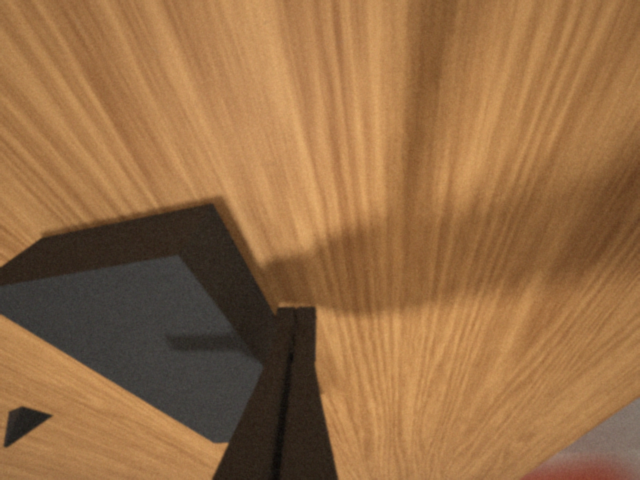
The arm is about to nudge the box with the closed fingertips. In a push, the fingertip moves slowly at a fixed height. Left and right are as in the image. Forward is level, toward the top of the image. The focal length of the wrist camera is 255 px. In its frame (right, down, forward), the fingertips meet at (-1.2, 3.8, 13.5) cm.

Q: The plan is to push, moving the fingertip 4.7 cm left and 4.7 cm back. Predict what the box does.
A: It slides along with almost no turn.
